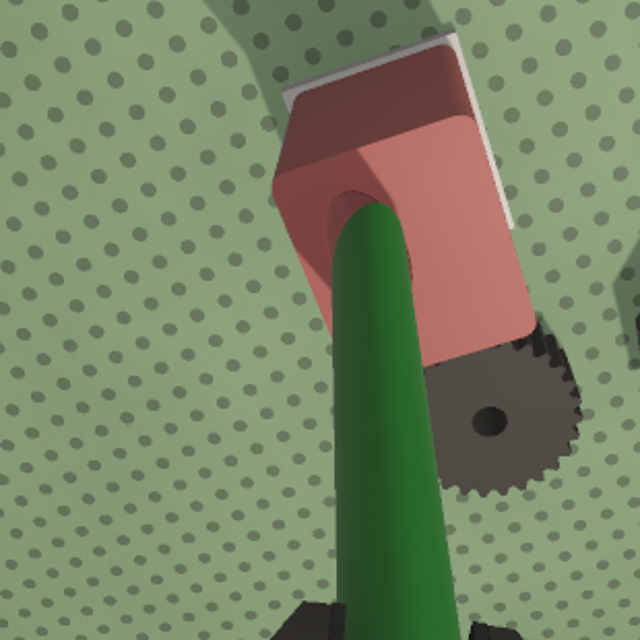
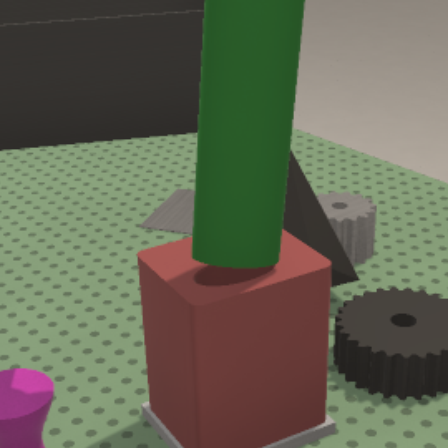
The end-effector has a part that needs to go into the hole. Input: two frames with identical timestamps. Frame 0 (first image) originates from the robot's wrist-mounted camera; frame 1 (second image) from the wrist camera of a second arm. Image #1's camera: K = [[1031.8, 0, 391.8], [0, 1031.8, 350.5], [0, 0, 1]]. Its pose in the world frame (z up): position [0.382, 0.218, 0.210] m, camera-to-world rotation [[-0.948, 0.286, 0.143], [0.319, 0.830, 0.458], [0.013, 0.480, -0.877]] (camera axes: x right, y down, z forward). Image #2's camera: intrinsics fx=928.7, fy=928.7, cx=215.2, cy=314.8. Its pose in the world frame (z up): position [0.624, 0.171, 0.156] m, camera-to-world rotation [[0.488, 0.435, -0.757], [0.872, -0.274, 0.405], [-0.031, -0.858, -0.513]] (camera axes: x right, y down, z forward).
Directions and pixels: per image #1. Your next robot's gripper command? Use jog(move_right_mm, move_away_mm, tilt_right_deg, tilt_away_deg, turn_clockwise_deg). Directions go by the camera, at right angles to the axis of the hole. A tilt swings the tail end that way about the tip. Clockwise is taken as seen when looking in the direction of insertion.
jog(0.1, 0.0, -3, -6, -28)
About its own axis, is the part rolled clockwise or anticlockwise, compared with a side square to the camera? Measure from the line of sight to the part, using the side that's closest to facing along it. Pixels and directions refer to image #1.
Clockwise
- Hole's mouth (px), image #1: x=368, y=255
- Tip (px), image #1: x=368, y=264
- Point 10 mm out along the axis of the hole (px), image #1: x=368, y=277
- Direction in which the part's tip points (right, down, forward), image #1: [-0.06, -0.56, 0.82]
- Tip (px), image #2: x=235, y=258
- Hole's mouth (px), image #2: x=235, y=270
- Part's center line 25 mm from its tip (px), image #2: x=241, y=178
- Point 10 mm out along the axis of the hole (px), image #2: x=235, y=240
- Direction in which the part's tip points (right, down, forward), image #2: [-0.06, 0.89, 0.46]
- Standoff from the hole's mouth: 4.1 mm
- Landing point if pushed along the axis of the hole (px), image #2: x=235, y=270
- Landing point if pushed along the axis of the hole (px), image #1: x=368, y=255
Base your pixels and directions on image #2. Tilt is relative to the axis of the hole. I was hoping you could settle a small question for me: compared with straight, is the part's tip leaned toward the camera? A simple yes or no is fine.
Yes
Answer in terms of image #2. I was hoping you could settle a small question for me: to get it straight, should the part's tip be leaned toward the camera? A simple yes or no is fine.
No
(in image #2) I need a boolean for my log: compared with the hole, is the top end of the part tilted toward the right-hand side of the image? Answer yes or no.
yes
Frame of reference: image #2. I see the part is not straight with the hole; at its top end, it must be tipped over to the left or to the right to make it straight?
It must be tipped to the left.
